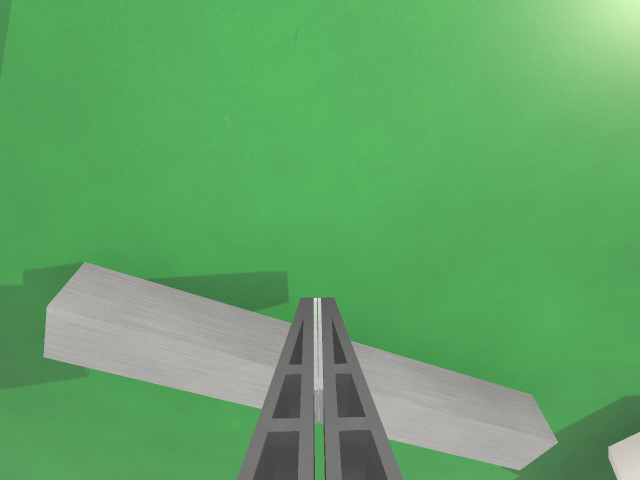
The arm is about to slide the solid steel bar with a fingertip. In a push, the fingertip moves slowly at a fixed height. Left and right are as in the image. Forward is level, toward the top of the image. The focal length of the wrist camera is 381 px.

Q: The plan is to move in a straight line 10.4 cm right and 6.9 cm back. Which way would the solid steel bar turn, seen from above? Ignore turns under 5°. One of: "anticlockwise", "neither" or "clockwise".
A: neither

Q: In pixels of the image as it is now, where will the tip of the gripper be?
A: (587, 443)

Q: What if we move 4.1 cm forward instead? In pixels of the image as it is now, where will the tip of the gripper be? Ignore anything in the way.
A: (316, 182)

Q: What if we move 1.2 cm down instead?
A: (317, 286)

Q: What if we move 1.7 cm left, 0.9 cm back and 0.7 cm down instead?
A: (262, 319)
